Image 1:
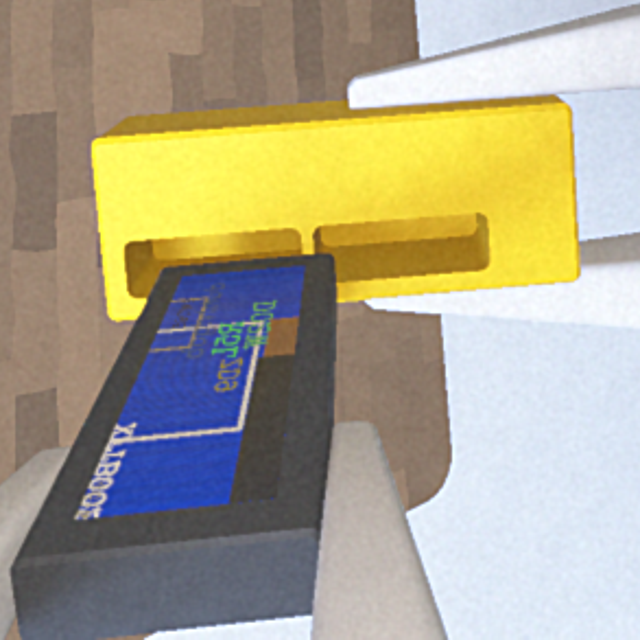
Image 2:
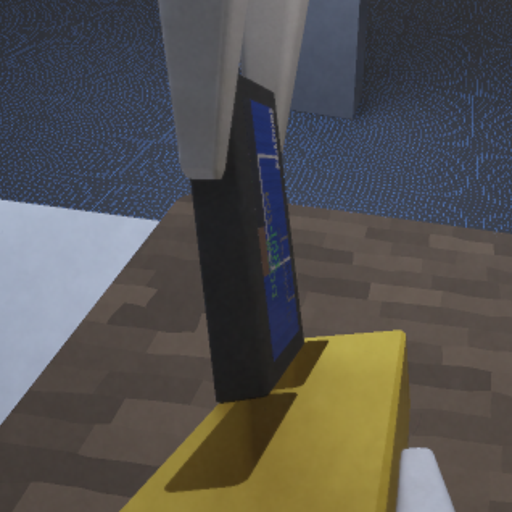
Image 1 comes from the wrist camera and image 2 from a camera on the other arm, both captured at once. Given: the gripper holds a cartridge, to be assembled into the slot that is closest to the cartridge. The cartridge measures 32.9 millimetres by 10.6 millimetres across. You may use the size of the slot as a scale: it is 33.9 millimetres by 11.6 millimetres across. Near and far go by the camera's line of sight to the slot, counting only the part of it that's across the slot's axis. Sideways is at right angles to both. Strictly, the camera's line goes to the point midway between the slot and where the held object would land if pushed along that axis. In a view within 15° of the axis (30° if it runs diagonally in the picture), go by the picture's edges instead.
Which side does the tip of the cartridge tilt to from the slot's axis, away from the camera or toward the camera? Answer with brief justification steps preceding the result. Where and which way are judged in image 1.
Tip at (250, 284)
50 mm back along its center line: (197, 488)
If it were straight, that would be at (188, 466)
The difference has a component of 18.3 px away from the camera
At about 7.74 px/mm, that's 18.3 / 7.74 = 2.4 mm
Its back end leans asin(2.4 / 50) = 3° that way, so its tip points toward the camera
Answer: toward
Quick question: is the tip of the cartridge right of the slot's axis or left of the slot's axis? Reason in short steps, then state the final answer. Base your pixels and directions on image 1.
Tip at (250, 284), slot at (214, 263)
Gap along the axis ≈ 0.7 mm
Pushed straight in, it lands at (250, 282)
Its miss has a component of 41.0 px right
Scale that way ≈ 5.24 px/mm
Offset = 41.0 / 5.24 = 7.8 mm
Answer: right
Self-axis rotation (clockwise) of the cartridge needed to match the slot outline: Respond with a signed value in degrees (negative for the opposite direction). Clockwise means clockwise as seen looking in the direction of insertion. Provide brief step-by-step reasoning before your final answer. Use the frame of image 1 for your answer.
Across its tip, its midline runs from (166, 291) to (333, 276)
Matched to the slot, that would run from (166, 291) to (333, 276)
So it's rolled about 0°
Answer: 0
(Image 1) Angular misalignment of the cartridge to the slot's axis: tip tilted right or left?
left
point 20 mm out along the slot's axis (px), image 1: (189, 315)
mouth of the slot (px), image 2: (293, 362)
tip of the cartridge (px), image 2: (266, 370)
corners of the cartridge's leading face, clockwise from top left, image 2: (265, 350), (303, 345), (267, 396), (217, 404)
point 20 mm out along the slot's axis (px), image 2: (288, 275)
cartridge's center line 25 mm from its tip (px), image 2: (252, 257)
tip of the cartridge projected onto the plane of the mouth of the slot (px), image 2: (266, 373)
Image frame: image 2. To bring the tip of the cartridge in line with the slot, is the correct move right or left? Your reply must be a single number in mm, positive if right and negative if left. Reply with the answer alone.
5.9
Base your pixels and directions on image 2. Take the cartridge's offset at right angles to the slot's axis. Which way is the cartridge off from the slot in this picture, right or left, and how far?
Left, 5.9 mm
